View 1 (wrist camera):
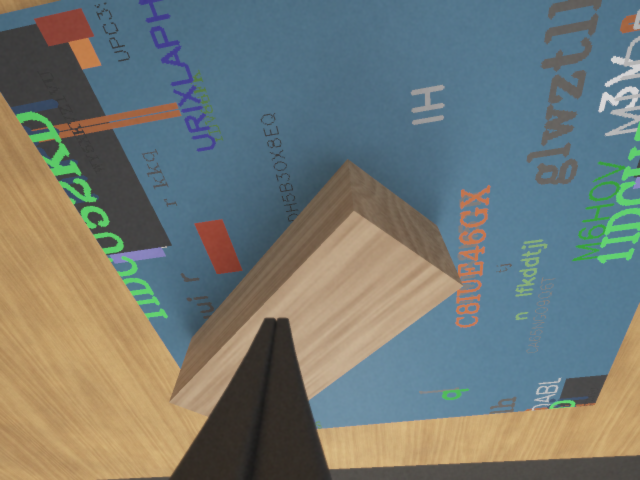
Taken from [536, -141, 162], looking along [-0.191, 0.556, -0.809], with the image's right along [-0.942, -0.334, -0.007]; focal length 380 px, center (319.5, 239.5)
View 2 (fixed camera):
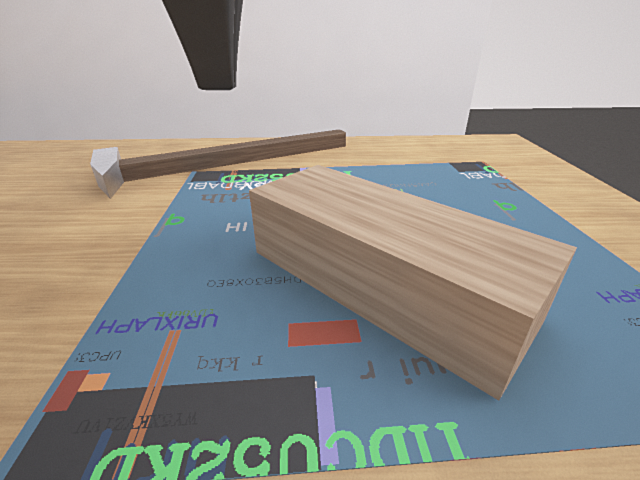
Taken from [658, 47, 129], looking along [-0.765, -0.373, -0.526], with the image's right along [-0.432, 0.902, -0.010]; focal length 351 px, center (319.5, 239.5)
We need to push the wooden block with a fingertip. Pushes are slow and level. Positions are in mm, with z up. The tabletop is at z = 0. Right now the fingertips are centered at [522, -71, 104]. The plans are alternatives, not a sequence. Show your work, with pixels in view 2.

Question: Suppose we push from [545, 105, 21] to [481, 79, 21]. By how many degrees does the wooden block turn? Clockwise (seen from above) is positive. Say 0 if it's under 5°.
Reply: Center of mass: [383, 250]
Path: [616, 389] to [527, 269]
Looking along the push, its line passes 72 mm right of the center of mass.
Pushing on the right turns it counterclockwise.
Answer: -21

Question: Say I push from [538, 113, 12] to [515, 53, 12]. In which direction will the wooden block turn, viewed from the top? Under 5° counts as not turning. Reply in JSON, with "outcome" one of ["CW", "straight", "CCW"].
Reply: Center of mass: [383, 250]
Path: [629, 395] to [464, 308]
The line of the push goes through the center of mass.
That leaves almost no lever to turn it.
Answer: {"outcome": "straight"}
